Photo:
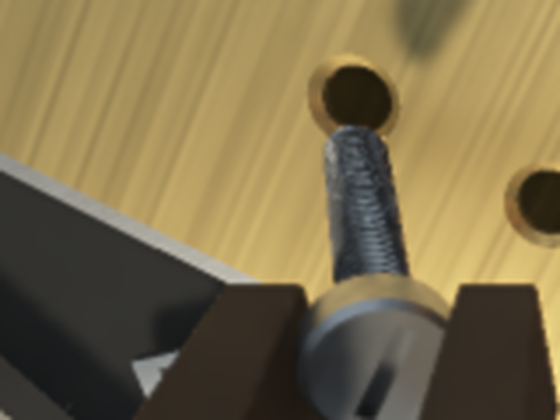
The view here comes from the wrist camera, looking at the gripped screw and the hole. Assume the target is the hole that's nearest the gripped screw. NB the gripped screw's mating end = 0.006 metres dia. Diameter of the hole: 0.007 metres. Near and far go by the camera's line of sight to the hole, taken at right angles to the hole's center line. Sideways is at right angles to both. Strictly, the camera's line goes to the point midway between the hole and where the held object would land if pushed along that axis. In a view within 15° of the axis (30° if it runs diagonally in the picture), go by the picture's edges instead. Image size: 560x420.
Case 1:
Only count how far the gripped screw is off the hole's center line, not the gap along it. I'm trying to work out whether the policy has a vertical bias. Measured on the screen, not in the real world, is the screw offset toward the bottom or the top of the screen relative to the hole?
Bottom
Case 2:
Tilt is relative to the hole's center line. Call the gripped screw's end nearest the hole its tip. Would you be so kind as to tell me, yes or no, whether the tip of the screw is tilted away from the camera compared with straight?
Yes
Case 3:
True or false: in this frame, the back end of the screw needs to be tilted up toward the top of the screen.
True
